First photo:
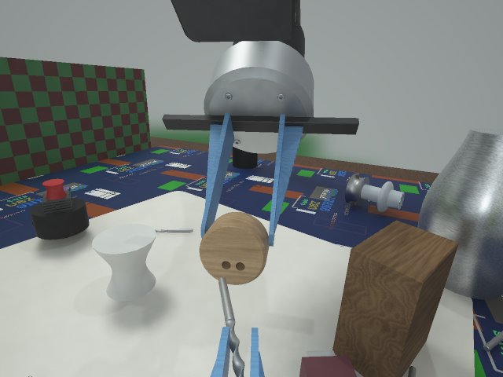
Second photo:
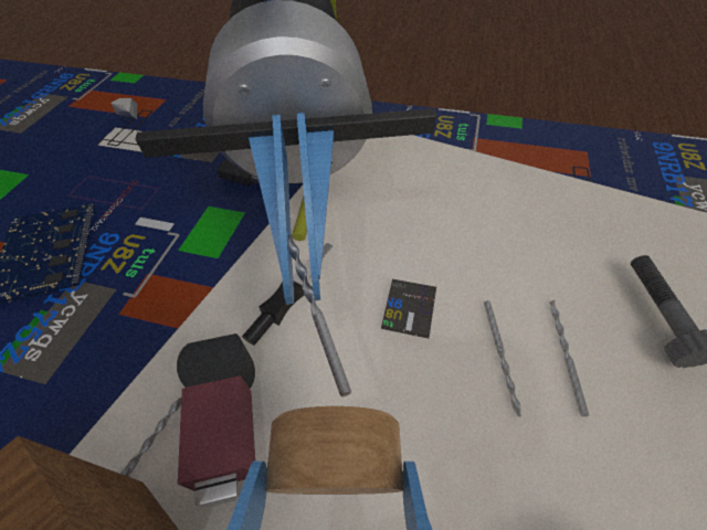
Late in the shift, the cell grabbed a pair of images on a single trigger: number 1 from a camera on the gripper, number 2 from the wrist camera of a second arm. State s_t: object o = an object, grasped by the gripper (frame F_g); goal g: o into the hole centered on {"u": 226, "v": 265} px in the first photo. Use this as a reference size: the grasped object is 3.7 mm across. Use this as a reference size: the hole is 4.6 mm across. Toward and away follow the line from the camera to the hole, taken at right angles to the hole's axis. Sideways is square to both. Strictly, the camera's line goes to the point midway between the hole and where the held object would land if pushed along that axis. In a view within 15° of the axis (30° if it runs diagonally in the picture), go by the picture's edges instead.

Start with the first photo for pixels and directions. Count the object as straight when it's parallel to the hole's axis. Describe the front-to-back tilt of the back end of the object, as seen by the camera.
Leaning toward the camera

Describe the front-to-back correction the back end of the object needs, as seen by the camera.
Leaning away from the camera

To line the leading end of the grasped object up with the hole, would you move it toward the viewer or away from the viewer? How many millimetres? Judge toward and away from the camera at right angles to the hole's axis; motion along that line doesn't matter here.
toward, 3 mm

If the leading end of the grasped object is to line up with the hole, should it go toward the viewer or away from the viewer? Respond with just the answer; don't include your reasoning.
toward

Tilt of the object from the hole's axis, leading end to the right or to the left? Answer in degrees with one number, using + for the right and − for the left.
-19

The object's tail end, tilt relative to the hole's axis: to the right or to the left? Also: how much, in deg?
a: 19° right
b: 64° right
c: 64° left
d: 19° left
a

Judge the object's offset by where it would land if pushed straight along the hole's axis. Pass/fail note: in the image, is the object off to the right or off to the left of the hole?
Off to the right

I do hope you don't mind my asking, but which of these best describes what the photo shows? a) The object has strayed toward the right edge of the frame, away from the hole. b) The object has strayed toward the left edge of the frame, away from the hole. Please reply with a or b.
a
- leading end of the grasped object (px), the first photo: x=222, y=280
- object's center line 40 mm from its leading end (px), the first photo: x=235, y=348
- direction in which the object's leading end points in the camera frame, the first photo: [-0.21, -0.24, 0.95]
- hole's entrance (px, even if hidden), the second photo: x=346, y=423
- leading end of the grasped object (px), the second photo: x=346, y=395
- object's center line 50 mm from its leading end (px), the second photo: x=298, y=261
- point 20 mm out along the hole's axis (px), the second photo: x=346, y=353
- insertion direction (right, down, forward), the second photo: [0.00, 0.84, -0.54]
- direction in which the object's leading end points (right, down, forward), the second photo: [0.36, 0.80, -0.49]
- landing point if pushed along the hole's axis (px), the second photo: x=346, y=425
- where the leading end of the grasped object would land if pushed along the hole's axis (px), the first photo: x=226, y=270
